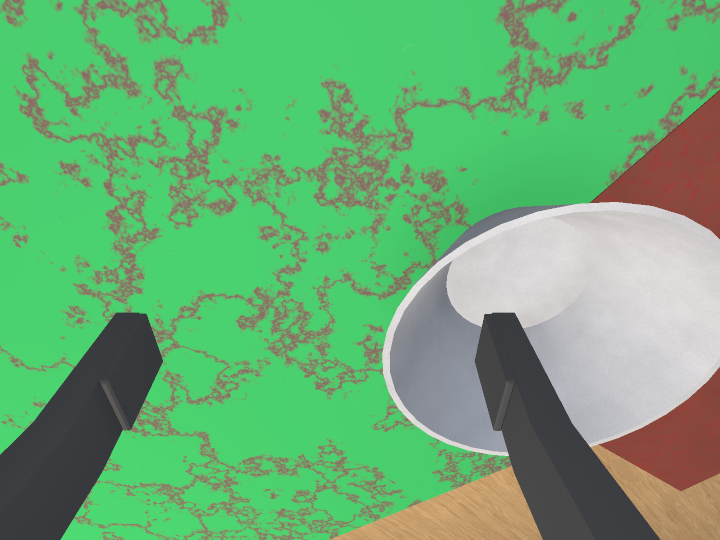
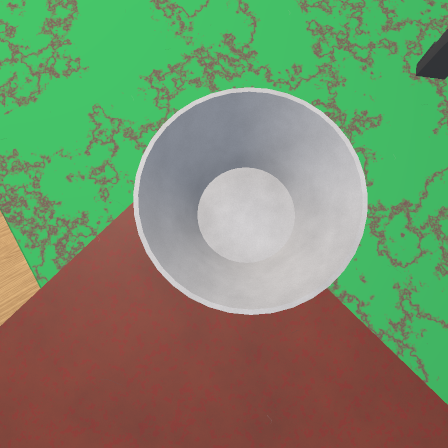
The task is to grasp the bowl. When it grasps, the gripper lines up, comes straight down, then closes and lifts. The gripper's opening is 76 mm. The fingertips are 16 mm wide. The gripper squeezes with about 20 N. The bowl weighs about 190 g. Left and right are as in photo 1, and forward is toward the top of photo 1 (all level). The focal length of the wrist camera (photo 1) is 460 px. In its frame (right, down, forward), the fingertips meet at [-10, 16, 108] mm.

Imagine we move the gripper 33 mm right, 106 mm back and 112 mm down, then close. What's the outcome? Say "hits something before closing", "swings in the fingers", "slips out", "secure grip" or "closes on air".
swings in the fingers

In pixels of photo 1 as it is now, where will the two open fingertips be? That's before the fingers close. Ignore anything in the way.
[333, 335] and [467, 335]

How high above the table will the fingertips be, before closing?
32 mm

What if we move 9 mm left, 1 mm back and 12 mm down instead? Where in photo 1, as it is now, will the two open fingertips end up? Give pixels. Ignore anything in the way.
[139, 305] and [434, 305]

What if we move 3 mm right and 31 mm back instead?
[195, 420] and [471, 420]
